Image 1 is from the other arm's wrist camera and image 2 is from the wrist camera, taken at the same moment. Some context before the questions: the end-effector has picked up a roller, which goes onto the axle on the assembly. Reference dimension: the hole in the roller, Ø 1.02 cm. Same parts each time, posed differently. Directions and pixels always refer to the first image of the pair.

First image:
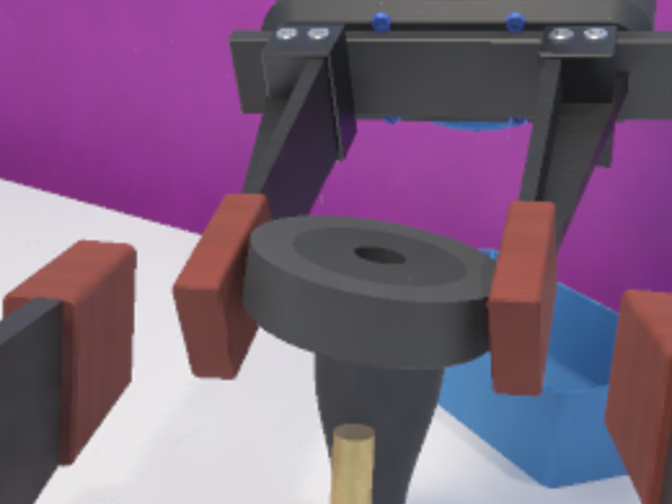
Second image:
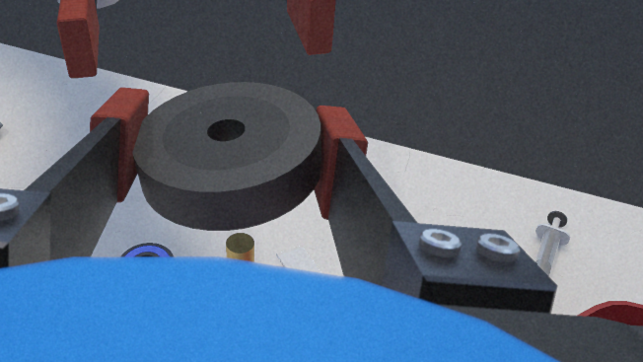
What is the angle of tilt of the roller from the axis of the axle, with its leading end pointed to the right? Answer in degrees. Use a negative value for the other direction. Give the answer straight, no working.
-6
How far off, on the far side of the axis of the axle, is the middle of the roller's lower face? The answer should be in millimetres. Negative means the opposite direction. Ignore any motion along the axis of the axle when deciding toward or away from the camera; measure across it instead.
-3.0
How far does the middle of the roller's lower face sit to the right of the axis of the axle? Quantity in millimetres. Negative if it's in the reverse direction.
1.6
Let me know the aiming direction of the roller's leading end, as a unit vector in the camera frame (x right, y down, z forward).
[-0.17, 0.93, 0.32]

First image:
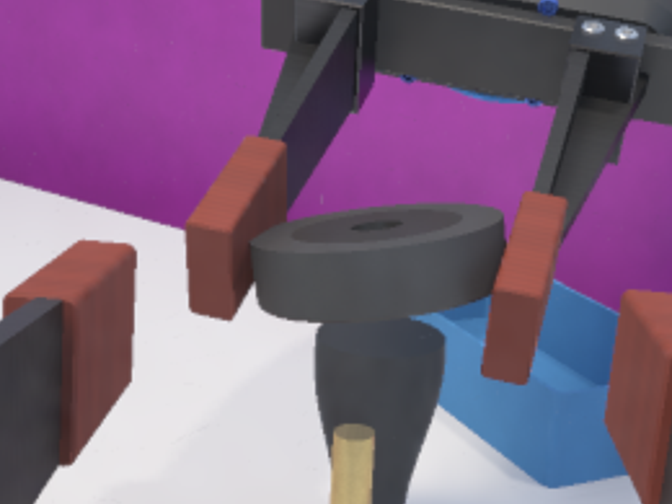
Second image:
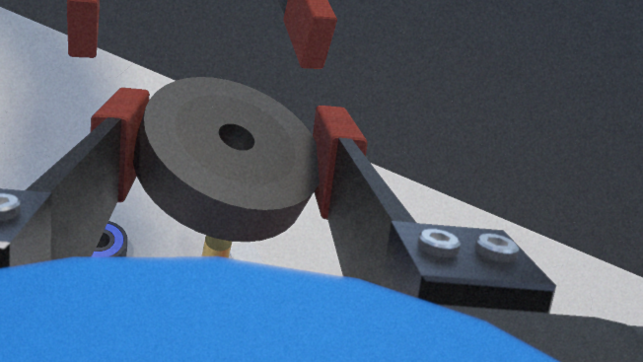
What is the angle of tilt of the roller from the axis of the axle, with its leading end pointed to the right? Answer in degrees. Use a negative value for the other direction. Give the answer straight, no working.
10
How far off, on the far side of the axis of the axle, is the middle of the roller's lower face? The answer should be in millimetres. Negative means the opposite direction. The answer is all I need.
1.8
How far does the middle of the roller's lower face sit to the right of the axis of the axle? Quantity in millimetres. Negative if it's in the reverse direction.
4.1
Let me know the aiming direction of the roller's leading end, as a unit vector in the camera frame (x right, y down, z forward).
[0.10, 0.97, 0.23]

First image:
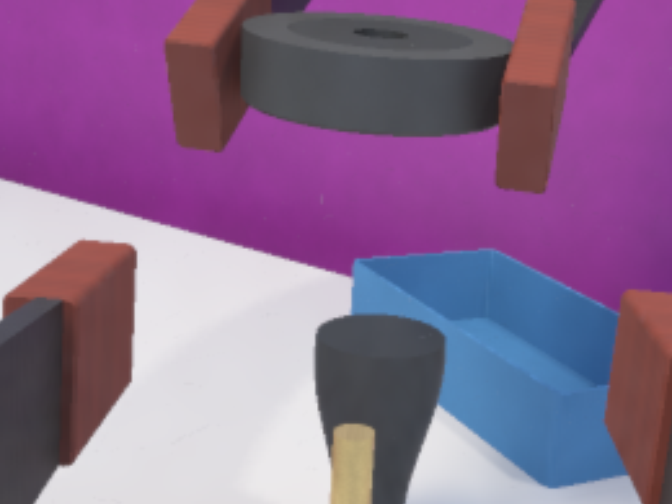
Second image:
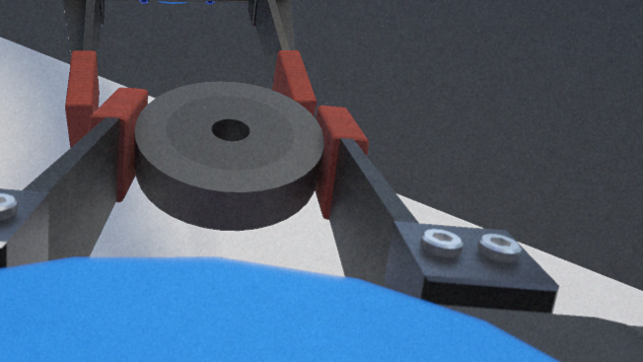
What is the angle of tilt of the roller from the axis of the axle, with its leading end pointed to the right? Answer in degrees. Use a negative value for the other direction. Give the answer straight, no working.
0
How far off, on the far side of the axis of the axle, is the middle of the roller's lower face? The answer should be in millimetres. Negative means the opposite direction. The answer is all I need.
-1.6
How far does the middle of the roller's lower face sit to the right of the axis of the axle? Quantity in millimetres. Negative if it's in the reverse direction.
0.2
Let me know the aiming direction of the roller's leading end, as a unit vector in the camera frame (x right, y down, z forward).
[-0.09, 0.93, 0.36]
